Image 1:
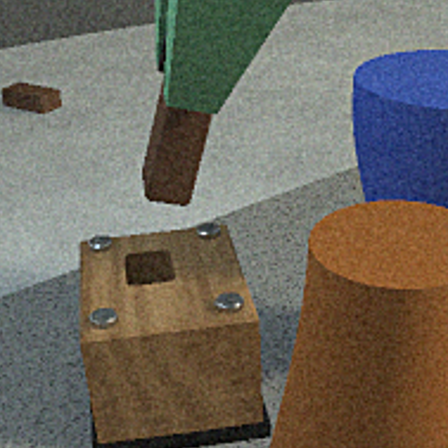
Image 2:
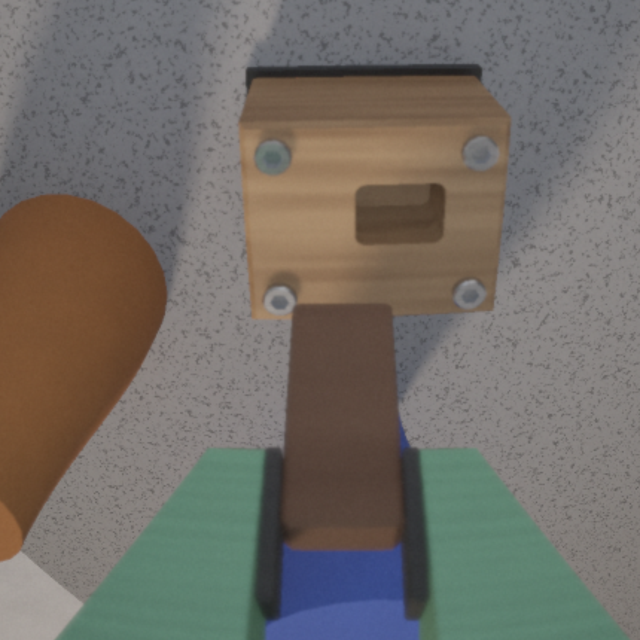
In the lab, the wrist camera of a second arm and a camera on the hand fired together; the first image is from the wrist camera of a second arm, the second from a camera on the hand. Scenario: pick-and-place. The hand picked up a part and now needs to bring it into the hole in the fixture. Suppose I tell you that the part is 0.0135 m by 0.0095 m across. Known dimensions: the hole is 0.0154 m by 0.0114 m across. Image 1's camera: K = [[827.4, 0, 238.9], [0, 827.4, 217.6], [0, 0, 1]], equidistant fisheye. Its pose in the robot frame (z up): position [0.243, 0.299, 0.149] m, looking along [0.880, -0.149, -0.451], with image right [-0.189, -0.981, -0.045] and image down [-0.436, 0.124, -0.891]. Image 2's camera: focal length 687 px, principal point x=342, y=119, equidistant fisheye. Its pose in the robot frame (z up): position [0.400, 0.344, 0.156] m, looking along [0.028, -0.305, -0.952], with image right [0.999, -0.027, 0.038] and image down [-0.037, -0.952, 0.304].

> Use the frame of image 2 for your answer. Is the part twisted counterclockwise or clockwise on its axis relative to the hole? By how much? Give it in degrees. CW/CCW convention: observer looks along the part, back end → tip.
0.0 degrees
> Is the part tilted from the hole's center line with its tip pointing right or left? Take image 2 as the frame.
Right
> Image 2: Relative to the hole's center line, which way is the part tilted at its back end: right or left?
Left
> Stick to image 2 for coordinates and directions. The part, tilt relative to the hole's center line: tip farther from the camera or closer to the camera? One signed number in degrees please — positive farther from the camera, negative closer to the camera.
-16.3
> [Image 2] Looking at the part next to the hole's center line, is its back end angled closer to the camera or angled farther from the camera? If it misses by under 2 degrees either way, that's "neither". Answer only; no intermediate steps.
Farther
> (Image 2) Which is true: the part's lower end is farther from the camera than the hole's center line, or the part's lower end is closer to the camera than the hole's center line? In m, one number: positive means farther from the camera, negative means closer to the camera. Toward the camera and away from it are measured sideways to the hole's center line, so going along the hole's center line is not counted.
0.0031
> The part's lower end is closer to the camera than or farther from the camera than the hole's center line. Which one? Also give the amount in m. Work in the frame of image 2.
0.0031 m farther
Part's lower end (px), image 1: x=164, y=191
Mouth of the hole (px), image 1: x=149, y=267
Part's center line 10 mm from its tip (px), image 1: x=174, y=148
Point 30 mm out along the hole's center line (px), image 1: x=136, y=148
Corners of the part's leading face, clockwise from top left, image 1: x=145, y=176, x=179, y=181, x=184, y=206, x=148, y=200
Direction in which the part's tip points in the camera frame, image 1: [-0.25, 0.87, 0.43]
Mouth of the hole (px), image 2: x=400, y=214
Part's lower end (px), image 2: x=342, y=321
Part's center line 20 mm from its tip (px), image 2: x=342, y=446
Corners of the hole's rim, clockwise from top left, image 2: x=354, y=185, x=446, y=182, x=443, y=242, x=354, y=245
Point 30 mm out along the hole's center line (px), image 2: x=426, y=313
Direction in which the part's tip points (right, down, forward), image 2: [0.00, -0.57, 0.82]
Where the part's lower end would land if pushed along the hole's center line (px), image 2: x=337, y=241
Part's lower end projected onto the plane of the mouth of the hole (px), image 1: x=173, y=288
